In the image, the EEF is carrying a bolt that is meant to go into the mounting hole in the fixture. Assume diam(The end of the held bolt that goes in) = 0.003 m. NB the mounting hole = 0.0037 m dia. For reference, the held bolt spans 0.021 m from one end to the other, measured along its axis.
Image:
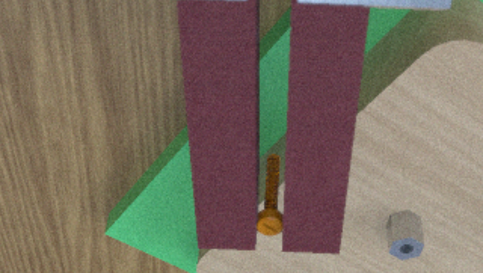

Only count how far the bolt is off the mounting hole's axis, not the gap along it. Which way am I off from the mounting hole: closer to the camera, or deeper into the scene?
Closer to the camera.

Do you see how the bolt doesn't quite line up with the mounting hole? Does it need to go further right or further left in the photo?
It needs to go further right.
